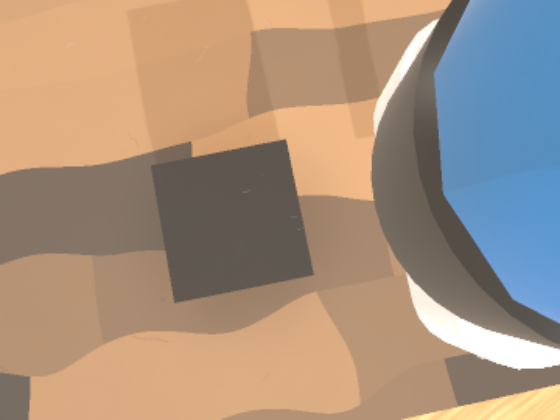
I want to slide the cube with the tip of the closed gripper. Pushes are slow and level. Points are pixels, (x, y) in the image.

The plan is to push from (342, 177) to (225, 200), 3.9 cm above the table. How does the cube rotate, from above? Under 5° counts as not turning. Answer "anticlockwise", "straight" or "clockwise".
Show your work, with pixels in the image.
In the image, it goes mostly left.
The center of mass is at (236, 224).
The push's line passes above the center of mass.
Pushing left, above the center of mass, turns it counterclockwise.
Answer: anticlockwise
